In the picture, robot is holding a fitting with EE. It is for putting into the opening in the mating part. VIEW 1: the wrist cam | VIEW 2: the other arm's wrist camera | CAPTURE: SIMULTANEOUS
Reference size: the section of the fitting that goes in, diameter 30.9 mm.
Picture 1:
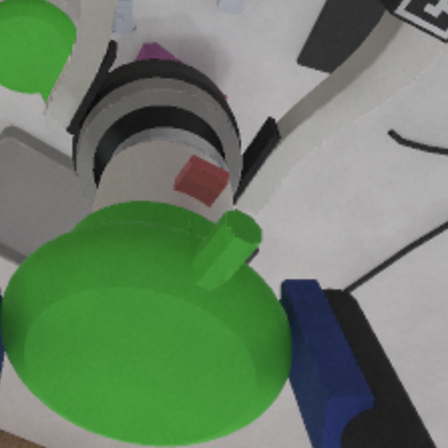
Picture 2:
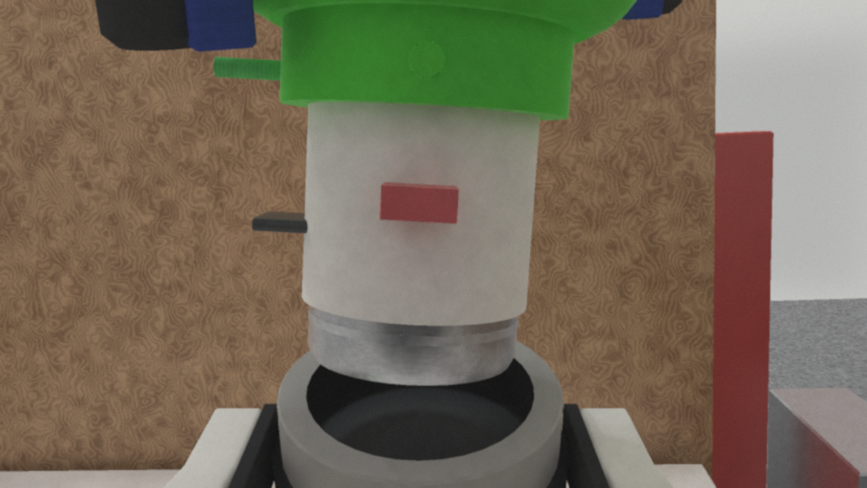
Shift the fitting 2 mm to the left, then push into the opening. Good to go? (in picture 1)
No. Swing the fitting's tail end 12° to the right and 11° toward the viewer, pivoting on its tip. Then make that move, and slide it straight in.

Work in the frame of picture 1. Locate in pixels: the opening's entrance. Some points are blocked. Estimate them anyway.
[159, 167]

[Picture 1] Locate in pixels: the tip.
[168, 175]

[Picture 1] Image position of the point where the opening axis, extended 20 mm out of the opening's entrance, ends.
[165, 201]

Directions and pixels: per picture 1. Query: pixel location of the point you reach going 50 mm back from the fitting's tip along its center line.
[144, 323]

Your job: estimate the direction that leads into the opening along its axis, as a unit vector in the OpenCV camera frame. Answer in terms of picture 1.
[0.01, -0.34, 0.94]

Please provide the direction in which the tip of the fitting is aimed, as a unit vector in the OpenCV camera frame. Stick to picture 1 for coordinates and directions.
[0.18, -0.54, 0.82]

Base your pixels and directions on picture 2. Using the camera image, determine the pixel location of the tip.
[411, 354]

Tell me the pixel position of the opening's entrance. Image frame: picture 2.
[420, 386]

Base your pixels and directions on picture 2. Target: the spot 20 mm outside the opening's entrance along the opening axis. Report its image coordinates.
[419, 269]

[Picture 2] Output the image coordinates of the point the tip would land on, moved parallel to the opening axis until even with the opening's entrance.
[412, 392]

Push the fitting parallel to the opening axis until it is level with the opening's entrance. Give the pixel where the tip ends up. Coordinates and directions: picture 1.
[166, 164]
